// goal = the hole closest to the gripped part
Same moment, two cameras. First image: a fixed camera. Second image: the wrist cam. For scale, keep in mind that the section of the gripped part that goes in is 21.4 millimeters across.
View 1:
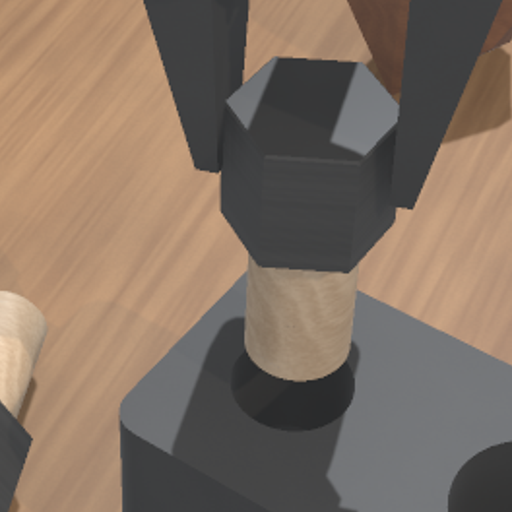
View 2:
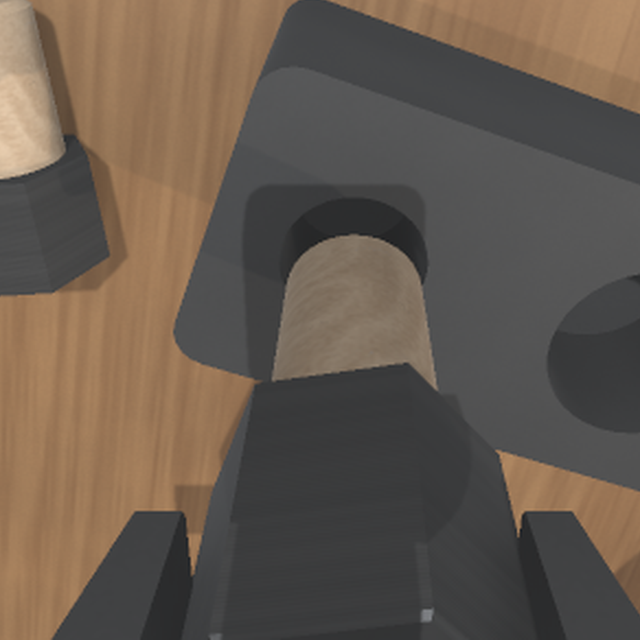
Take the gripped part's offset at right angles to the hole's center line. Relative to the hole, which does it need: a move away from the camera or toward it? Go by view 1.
toward
